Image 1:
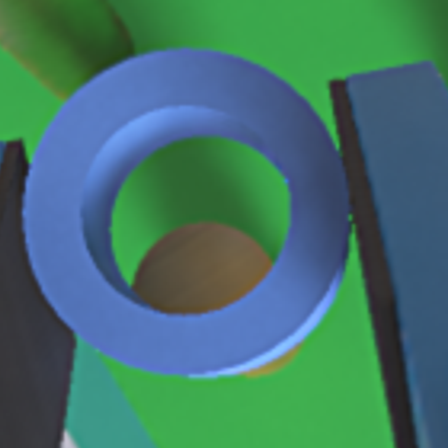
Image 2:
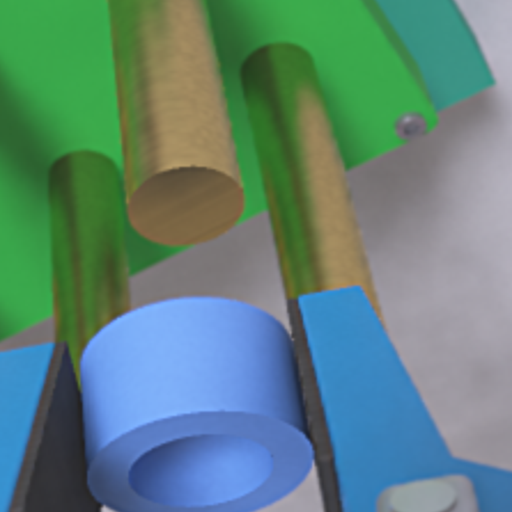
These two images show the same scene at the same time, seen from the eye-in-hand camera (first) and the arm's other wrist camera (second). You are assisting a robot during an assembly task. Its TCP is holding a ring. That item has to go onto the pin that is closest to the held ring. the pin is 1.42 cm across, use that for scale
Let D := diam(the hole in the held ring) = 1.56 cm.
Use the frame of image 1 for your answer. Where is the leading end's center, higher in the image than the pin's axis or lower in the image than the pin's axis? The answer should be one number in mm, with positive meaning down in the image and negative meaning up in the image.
-4.6
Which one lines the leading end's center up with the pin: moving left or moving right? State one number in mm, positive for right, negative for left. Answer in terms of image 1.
-2.0
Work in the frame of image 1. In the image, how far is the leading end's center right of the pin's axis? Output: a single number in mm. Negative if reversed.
+2.0
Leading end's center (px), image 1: (204, 228)
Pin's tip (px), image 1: (204, 297)
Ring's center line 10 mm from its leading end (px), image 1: (191, 216)
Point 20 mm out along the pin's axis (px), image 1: (180, 284)
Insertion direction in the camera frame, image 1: [0.14, 0.13, 0.98]
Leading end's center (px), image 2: (187, 362)
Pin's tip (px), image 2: (186, 207)
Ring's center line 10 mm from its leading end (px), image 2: (196, 437)
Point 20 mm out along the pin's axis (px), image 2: (205, 340)
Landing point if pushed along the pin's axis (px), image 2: (171, 233)
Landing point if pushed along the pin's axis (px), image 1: (225, 248)
